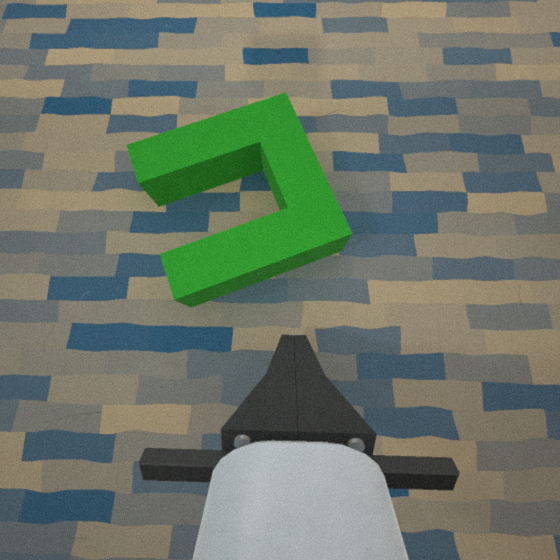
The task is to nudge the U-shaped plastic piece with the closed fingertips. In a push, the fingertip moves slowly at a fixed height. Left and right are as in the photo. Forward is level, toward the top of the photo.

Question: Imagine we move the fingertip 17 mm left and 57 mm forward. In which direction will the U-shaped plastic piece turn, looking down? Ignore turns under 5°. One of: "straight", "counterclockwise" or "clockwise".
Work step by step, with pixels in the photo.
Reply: The push goes from (293, 342) to (262, 243).
In the photo, it goes mostly up.
The center of mass is at (248, 196).
The push's line passes through the center of mass.
Pushing up, through the center of mass, slides it with almost no turn.
Answer: straight
